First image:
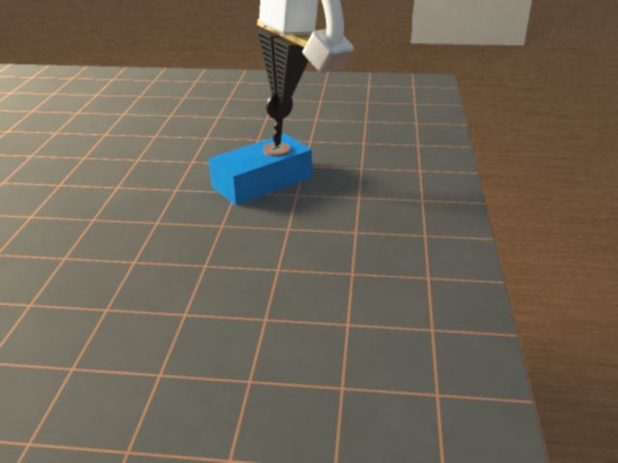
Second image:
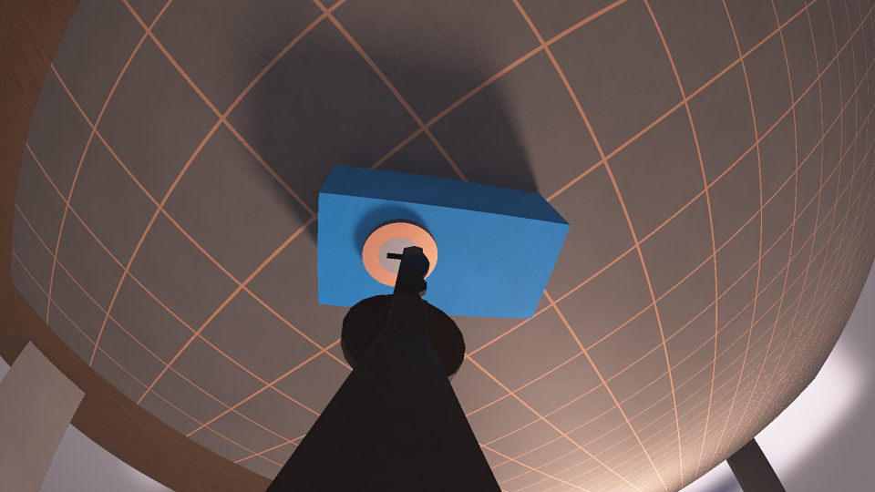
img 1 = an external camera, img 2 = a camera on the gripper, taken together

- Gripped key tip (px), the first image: [276, 146]
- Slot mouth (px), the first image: [276, 148]
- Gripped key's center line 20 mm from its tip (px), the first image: [277, 126]
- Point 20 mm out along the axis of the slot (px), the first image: [275, 129]
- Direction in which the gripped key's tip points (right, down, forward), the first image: [-0.11, 0.87, 0.48]
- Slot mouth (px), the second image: [400, 256]
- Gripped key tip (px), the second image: [417, 249]
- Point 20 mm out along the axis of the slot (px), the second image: [401, 292]
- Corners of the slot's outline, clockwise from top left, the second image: [387, 252], [413, 255], [412, 260], [386, 258]
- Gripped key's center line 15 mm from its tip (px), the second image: [413, 275]
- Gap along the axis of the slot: 5.9 mm
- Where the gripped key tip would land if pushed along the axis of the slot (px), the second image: [416, 240]
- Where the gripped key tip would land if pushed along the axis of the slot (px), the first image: [276, 151]

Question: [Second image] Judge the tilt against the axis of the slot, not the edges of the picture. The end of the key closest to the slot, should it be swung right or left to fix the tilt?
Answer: It should be swung left.

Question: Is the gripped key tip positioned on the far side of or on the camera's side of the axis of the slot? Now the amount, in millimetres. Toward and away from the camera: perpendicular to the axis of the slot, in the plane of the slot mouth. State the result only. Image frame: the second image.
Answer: 5.9 mm to the camera's side

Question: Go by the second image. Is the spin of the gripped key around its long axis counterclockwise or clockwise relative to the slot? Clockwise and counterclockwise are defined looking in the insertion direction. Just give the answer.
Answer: Clockwise

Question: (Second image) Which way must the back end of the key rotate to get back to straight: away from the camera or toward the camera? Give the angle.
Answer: Away from the camera, 2.2°
